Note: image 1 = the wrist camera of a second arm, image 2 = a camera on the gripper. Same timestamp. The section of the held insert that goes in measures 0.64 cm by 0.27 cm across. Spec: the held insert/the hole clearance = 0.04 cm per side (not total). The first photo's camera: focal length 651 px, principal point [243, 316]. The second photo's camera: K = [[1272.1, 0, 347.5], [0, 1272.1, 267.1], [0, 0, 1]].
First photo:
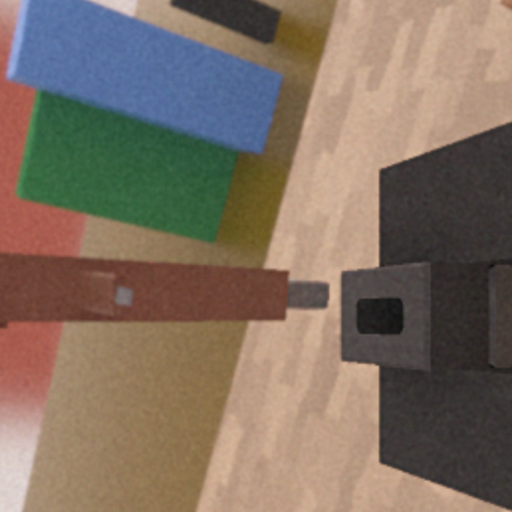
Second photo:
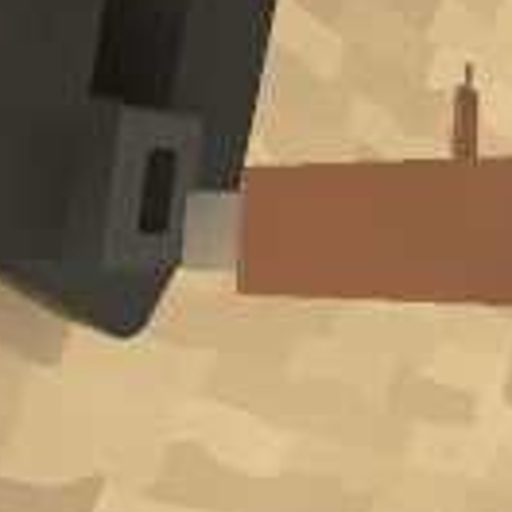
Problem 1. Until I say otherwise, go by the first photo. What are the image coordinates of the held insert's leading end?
[306, 293]
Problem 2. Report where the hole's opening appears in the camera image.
[378, 316]
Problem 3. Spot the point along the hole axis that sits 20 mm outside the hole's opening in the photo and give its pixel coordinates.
[186, 316]
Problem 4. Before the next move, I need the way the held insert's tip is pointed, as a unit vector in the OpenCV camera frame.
[0.80, 0.00, 0.60]
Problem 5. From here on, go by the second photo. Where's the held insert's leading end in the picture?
[195, 232]
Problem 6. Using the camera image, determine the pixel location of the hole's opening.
[157, 191]
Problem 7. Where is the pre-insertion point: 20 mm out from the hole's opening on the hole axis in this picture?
[346, 235]
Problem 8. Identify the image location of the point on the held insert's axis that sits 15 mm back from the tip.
[346, 232]
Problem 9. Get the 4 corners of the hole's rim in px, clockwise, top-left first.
[148, 147], [178, 149], [167, 234], [137, 234]
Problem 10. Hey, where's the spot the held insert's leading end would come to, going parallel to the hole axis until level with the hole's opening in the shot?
[136, 217]
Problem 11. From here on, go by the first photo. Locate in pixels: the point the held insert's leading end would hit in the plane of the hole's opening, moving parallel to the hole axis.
[364, 294]
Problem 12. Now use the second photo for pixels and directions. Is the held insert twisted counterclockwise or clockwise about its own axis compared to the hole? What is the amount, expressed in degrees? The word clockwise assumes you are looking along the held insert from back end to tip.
6° clockwise
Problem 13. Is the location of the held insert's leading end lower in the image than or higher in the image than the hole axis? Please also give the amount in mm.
2.5 mm lower
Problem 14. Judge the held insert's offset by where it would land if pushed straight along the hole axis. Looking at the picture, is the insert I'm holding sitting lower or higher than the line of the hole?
lower
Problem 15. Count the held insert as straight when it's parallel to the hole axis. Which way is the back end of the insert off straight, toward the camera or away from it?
Toward the camera, by 2°.
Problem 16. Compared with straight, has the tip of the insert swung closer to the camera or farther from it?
farther
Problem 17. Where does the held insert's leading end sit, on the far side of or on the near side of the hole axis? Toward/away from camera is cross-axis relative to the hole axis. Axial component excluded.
Near side
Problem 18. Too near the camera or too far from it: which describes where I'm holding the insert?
Too near the camera.
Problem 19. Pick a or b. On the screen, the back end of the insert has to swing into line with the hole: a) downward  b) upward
a
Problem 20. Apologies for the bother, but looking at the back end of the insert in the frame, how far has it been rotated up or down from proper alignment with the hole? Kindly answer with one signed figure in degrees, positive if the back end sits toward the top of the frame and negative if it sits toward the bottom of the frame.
+10°
